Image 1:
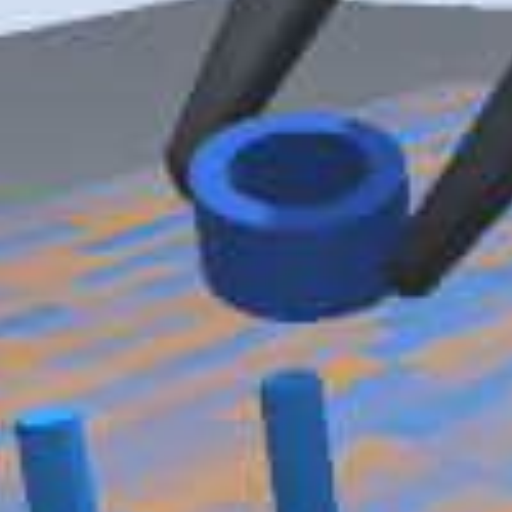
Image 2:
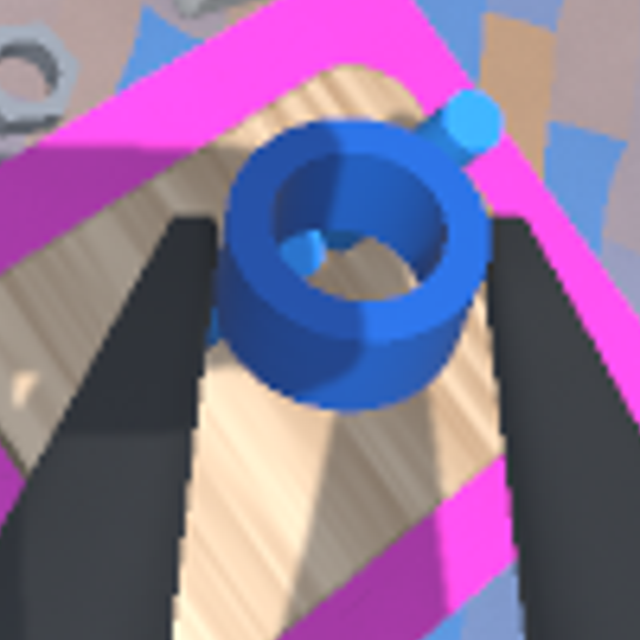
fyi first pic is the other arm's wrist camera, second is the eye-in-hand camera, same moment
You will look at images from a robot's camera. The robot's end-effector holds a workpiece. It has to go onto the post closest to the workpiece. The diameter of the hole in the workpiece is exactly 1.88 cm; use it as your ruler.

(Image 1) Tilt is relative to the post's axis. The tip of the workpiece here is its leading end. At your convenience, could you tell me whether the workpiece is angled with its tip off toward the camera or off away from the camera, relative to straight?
Away
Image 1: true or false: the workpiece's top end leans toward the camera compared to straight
true
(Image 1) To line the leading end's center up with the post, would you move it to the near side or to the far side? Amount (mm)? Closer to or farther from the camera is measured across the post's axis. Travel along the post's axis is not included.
8.7 mm to the near side
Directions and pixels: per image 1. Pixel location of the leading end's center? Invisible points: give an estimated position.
[307, 261]
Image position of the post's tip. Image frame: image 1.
[289, 379]
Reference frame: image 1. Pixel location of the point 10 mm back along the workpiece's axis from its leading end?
[301, 199]
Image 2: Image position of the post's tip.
[290, 246]
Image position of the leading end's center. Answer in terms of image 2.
[338, 299]
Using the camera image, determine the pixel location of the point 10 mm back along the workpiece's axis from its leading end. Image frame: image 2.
[352, 250]
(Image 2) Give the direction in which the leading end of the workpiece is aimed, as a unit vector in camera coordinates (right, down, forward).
[-0.16, 0.62, 0.77]
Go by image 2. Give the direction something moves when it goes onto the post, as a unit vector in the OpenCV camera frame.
[-0.38, 0.35, 0.86]
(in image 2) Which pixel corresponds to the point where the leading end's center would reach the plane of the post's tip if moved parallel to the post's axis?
[297, 327]
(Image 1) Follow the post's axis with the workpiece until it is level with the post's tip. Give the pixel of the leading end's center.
[319, 356]
